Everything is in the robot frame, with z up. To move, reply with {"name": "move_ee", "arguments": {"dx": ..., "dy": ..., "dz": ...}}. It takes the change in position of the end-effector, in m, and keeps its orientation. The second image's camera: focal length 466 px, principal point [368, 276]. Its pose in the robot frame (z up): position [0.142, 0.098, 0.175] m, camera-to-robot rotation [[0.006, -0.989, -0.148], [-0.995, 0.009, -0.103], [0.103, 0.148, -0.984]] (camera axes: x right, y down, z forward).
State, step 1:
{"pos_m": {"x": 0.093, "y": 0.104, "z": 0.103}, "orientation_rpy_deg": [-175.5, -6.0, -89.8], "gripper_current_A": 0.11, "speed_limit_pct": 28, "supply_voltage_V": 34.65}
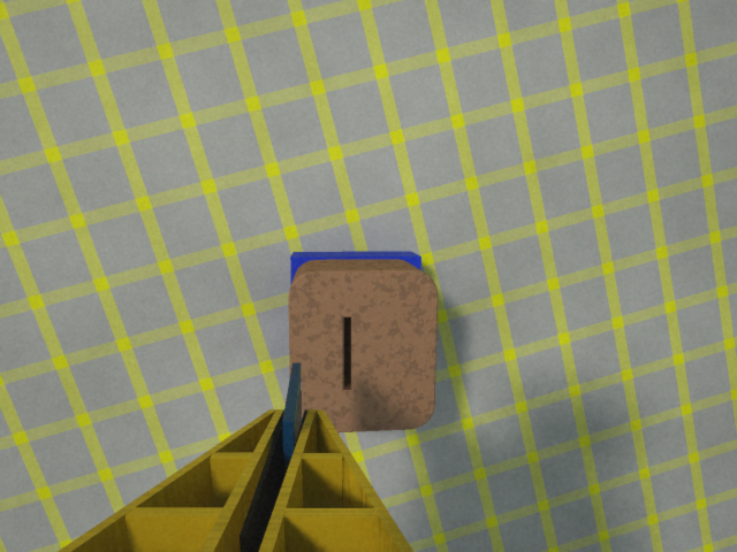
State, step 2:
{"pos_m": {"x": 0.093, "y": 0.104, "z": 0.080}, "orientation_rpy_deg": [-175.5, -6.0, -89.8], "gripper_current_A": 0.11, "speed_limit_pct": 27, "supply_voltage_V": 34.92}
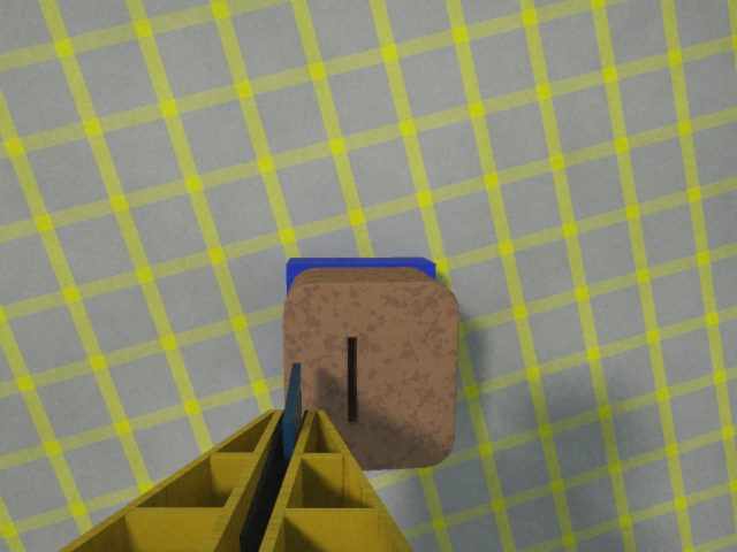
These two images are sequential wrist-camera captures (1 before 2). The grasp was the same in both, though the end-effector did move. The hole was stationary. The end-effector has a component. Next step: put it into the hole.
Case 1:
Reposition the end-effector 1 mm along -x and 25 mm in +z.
{"name": "move_ee", "arguments": {"dx": -0.001, "dy": 0.000, "dz": 0.025}}
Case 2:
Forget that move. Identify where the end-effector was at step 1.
{"x": 0.093, "y": 0.104, "z": 0.103}
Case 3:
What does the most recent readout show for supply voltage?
34.92 V
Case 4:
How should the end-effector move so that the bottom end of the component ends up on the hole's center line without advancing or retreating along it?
{"name": "move_ee", "arguments": {"dx": 0.003, "dy": -0.015, "dz": 0.000}}
